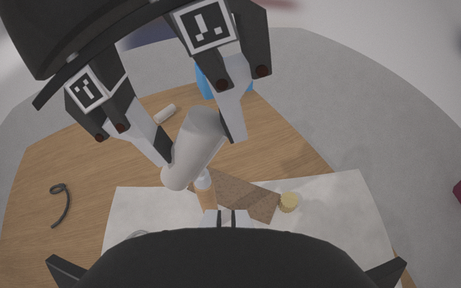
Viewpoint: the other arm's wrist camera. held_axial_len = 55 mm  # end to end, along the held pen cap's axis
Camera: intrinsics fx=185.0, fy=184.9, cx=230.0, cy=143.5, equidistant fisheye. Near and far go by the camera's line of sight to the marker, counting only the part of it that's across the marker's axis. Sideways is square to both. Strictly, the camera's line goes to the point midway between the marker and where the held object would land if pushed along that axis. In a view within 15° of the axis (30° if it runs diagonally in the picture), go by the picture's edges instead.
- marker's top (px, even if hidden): (198, 166)
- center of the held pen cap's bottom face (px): (174, 177)
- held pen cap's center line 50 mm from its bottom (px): (204, 126)
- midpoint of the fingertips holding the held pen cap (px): (199, 143)
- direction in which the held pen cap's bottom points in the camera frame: [-0.49, 0.63, 0.60]
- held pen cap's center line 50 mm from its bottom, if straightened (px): (150, 119)
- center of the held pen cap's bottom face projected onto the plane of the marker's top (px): (180, 189)
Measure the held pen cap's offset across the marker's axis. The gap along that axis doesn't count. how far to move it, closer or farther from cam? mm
farther, 15 mm
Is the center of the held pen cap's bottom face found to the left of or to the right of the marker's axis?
left
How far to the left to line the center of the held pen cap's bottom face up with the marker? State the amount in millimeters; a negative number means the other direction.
-20
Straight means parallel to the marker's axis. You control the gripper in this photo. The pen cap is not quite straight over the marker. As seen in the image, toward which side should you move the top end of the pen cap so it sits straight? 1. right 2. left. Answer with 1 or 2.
2
